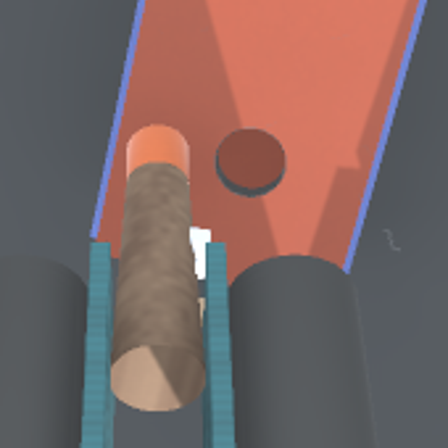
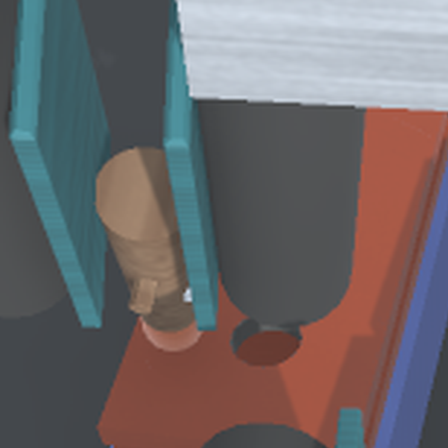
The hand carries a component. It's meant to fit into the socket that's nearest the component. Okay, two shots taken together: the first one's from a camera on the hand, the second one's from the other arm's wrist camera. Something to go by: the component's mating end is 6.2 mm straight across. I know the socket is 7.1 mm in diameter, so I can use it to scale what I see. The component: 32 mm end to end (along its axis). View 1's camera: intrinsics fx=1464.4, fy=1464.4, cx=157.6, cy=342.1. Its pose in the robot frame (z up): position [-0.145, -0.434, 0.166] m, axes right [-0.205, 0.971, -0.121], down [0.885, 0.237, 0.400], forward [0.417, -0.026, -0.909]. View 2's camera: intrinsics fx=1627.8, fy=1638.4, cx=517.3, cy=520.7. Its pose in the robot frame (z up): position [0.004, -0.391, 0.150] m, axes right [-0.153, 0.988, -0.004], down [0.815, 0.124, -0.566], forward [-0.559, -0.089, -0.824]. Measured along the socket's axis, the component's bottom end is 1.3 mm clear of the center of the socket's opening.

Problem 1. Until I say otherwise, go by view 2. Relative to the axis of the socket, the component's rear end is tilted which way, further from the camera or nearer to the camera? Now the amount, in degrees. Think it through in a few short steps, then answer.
Tip at (173, 323)
30 mm back along its center line: (147, 203)
If it were straight, that would be at (112, 93)
The difference has a component of 93.0 px nearer to the camera
At about 7.97 px/mm, that's 93.0 / 7.97 = 11.7 mm
Its rear end leans asin(11.7 / 30) = 23° that way, so its tip points further from the camera
Answer: nearer, 23°
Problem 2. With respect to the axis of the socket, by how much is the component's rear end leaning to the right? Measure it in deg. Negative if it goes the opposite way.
+2
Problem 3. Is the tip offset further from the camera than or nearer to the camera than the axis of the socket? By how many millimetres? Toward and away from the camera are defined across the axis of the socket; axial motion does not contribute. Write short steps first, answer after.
View 2: tip at (173, 323), socket at (266, 339)
View 1: tip at (157, 148), socket at (250, 162)
Let g be the gap along the axis, d the offset away from view 2's camera, and s the offset to the right in view 2
s ≈ -8.8 mm
In view 2 it looks 3.3 mm out along the axis: 0.66 g + 0.75 d + 0.03 s = 3.3
In view 1 it looks 0.6 mm out along the axis: 0.29 g - 0.88 d - 0.38 s = 0.6
Solving: g = 1.4 mm, d = 3.6 mm
Answer: further, 3.6 mm
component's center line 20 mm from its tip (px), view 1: (157, 284)
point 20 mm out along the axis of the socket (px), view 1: (236, 227)
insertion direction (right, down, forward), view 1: [0.12, -0.40, 0.91]
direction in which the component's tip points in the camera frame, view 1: [0.00, -0.72, 0.70]
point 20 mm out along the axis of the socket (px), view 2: (237, 196)
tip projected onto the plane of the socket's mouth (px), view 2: (175, 331)
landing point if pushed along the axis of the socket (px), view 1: (159, 144)
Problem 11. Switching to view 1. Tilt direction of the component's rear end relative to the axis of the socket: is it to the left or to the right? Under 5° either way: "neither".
right
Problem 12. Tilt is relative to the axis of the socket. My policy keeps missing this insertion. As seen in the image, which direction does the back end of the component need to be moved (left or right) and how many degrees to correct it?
Left, 12 degrees
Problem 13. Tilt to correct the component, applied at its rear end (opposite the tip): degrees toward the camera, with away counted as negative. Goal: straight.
19°
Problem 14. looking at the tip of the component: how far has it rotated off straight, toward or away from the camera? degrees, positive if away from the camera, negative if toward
-19°
